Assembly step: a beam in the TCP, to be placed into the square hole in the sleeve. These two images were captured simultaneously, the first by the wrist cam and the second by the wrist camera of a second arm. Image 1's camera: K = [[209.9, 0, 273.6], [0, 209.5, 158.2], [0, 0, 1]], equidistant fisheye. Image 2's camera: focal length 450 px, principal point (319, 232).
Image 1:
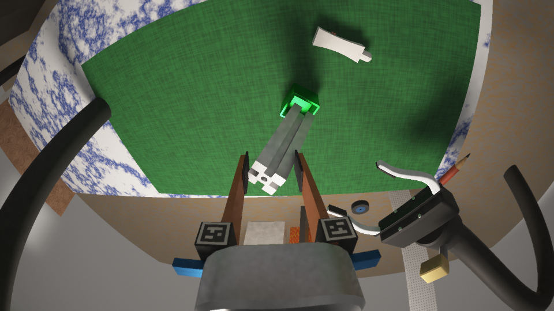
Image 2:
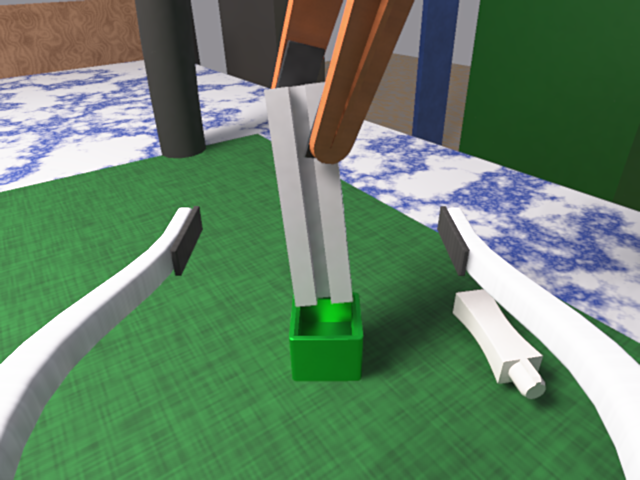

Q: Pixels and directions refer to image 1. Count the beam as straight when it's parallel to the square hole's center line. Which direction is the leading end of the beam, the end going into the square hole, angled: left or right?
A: right
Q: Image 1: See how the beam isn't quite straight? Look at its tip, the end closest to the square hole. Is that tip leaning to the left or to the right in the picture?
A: Right
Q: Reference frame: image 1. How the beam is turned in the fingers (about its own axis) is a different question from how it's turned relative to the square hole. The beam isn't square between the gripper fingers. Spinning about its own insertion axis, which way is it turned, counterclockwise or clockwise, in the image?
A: clockwise
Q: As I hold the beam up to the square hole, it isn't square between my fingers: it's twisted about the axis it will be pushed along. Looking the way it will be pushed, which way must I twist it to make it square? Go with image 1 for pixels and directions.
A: Counterclockwise
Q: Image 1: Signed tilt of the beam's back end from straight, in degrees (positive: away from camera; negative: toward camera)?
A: -2°
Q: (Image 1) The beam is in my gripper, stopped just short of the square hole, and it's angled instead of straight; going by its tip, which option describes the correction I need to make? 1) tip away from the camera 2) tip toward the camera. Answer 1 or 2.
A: 2
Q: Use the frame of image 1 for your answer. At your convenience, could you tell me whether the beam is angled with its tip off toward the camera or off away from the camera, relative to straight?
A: Away
